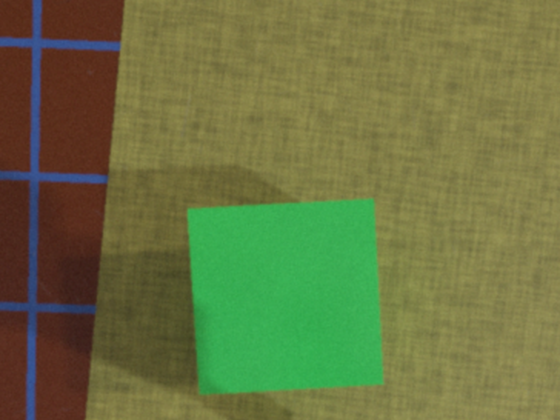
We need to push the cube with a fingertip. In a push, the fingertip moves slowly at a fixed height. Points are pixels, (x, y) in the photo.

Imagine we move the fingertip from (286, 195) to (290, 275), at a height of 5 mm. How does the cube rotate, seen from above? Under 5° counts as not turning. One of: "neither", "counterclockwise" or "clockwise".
neither
